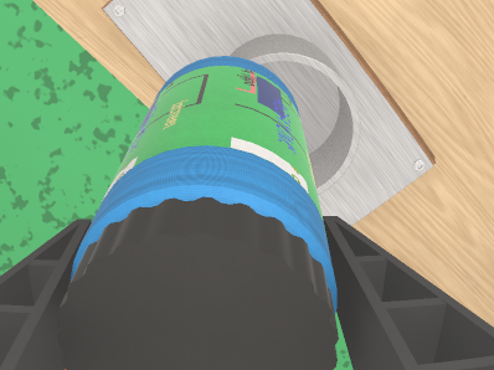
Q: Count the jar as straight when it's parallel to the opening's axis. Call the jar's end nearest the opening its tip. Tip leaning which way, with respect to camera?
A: Toward the camera.
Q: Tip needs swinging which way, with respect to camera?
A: Away from the camera.
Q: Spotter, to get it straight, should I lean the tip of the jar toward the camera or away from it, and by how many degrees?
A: Away from the camera, 3°
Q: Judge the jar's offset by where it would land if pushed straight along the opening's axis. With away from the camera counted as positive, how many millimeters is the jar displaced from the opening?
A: -5.0 mm
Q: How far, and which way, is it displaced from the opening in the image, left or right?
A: 20.1 mm left
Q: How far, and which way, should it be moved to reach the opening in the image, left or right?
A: 20.1 mm right
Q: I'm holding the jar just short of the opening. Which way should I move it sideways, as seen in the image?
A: Right.
